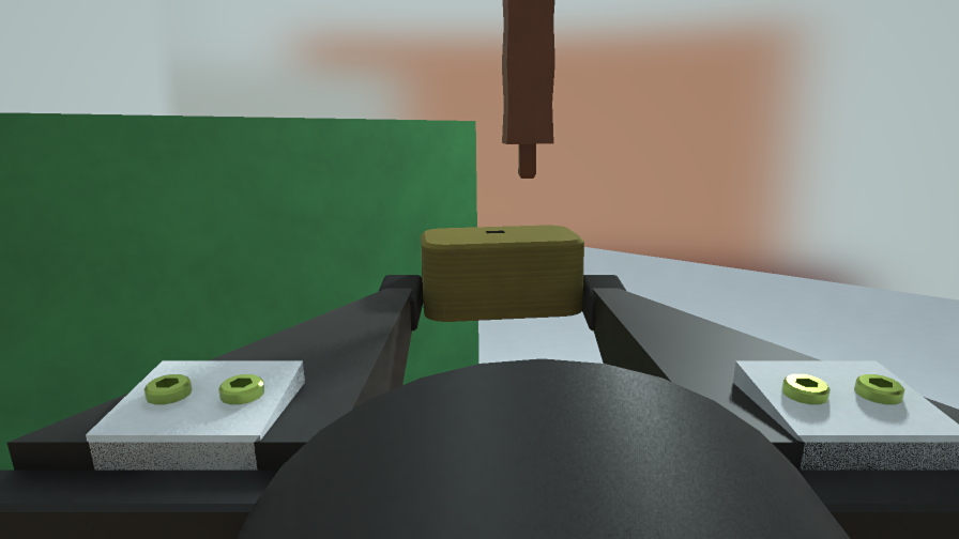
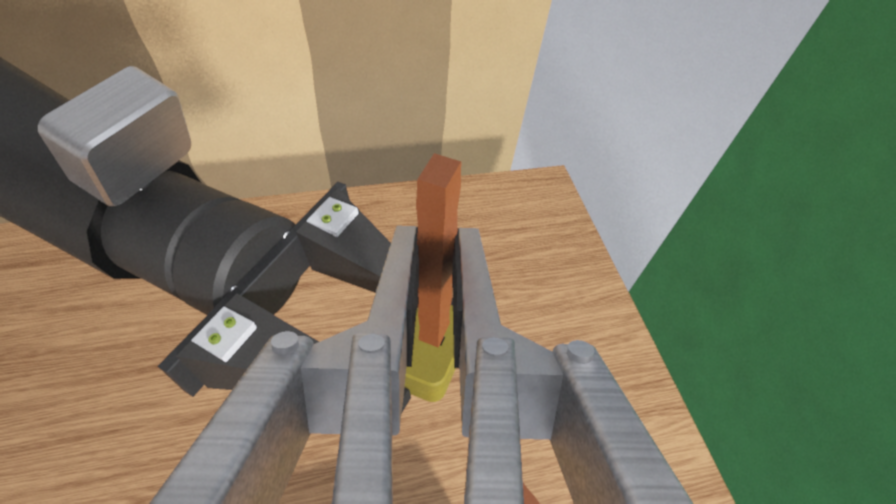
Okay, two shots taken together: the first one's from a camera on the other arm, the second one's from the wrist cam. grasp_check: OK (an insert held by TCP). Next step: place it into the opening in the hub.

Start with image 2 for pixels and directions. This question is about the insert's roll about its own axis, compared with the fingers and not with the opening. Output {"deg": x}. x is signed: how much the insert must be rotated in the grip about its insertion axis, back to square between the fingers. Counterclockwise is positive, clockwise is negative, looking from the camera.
{"deg": 21}

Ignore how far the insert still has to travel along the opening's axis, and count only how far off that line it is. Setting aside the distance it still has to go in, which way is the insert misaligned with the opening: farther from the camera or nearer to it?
Nearer

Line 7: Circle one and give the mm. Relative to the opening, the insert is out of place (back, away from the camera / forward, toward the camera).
Forward, toward the camera, 7 mm

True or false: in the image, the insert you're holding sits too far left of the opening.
True

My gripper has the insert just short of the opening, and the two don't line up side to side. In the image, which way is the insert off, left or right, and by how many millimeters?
Left, 2 mm

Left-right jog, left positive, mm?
-2 mm
